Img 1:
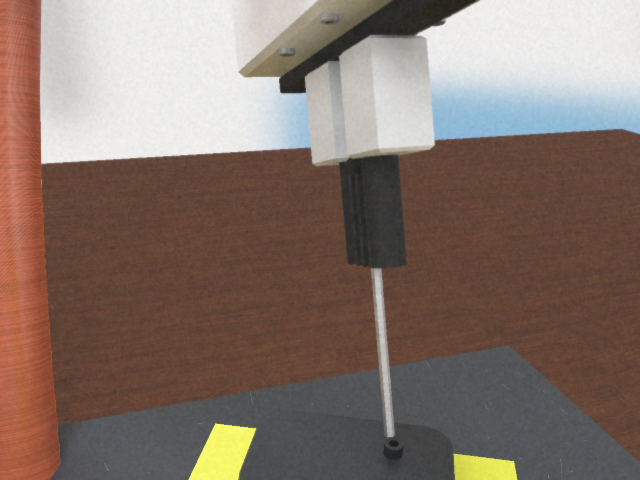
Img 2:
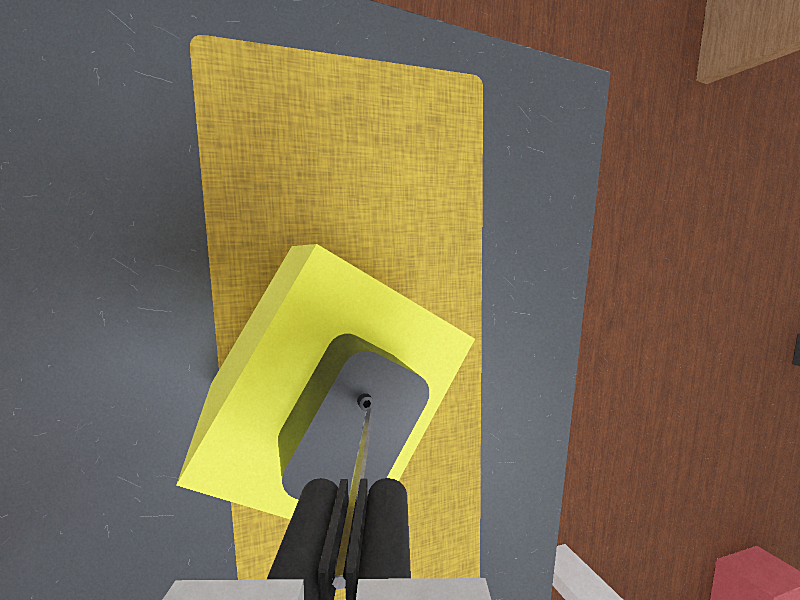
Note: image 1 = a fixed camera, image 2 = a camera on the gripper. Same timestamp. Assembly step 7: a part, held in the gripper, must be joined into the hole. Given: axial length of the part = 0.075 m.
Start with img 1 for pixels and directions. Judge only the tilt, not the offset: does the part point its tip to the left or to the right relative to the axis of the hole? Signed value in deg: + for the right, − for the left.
9.1
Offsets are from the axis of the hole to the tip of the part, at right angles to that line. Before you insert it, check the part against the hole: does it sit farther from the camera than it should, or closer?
Closer
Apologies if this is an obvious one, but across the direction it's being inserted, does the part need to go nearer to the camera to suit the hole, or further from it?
further
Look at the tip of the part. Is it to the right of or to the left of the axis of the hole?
left
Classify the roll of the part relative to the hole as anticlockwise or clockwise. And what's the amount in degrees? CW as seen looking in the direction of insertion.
Unclear from this view: probably between 10.0° clockwise and 22.0° anticlockwise. I'd look again from closer, or from another side.
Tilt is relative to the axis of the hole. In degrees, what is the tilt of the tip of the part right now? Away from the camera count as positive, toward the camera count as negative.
-17.5°
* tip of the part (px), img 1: (389, 435)
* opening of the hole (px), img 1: (393, 443)
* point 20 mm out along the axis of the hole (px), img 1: (398, 388)
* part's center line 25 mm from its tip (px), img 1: (383, 353)
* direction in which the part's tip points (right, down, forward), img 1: [0.09, 0.99, 0.07]
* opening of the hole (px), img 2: (367, 404)
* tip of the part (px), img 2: (369, 411)
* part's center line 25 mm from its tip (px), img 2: (363, 444)
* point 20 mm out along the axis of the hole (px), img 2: (383, 426)
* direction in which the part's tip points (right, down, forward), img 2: [-0.01, -0.11, 0.99]
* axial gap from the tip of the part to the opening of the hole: 3.4 mm
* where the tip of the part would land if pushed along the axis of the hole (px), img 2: (367, 408)
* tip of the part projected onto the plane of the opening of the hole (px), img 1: (389, 445)
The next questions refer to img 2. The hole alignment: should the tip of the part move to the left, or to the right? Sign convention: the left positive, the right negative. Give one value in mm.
0.1
